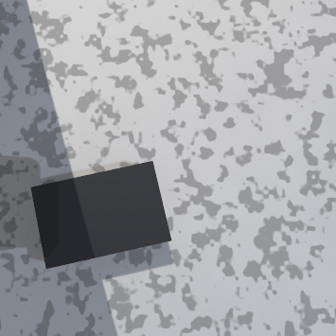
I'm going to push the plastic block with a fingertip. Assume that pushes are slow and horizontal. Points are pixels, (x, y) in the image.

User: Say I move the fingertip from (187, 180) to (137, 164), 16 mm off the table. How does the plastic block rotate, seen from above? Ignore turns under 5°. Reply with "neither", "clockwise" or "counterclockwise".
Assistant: counterclockwise
